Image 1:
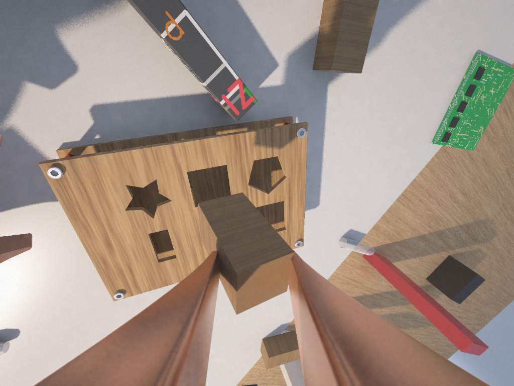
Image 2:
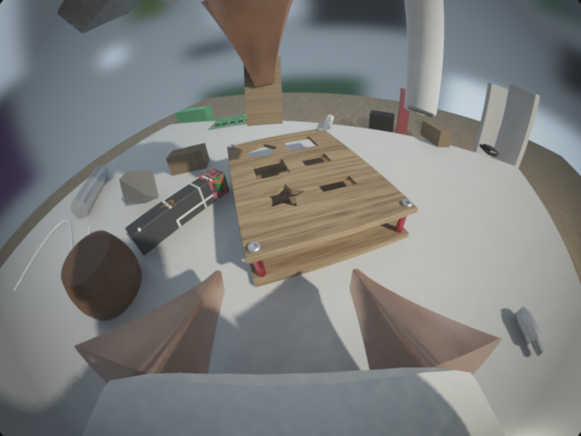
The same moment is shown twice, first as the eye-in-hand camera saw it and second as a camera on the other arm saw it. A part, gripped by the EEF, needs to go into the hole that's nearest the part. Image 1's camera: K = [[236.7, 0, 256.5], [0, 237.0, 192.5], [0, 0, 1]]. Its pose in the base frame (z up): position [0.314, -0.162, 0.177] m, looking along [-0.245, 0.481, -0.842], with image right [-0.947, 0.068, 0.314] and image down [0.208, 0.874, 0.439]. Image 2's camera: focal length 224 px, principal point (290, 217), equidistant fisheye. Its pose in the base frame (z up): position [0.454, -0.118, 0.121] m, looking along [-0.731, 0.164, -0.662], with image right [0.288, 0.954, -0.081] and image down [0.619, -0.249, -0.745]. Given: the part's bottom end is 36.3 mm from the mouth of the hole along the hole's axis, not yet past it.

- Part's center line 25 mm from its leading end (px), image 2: (261, 87)
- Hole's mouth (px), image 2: (270, 168)
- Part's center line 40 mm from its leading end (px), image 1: (260, 276)
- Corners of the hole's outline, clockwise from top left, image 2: (252, 165), (281, 158), (290, 172), (257, 180)
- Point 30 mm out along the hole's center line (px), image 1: (219, 210)
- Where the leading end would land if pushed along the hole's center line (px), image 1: (210, 186)

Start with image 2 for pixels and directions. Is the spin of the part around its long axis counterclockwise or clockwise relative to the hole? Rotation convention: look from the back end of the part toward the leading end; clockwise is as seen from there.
Clockwise
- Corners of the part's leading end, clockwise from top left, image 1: (197, 202), (242, 192), (241, 227), (201, 239)
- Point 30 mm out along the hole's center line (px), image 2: (265, 131)
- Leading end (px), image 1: (221, 216)

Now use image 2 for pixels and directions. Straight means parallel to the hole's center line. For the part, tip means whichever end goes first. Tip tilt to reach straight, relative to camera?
10° away from the camera.
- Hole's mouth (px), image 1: (210, 186)
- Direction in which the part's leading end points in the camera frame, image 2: [0.02, 0.86, 0.51]
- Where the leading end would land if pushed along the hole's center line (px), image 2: (270, 168)
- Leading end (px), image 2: (263, 123)

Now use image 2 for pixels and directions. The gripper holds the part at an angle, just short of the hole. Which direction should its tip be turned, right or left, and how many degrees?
Right, 5 degrees

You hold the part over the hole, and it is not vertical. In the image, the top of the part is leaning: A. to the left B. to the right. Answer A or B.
B

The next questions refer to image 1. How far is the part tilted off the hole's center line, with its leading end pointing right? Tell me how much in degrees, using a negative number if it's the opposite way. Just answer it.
-8

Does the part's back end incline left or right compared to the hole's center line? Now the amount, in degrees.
Right, 8°

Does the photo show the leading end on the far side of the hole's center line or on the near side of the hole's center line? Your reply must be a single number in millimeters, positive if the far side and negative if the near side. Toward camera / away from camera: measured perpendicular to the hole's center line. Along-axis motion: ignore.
-0.2
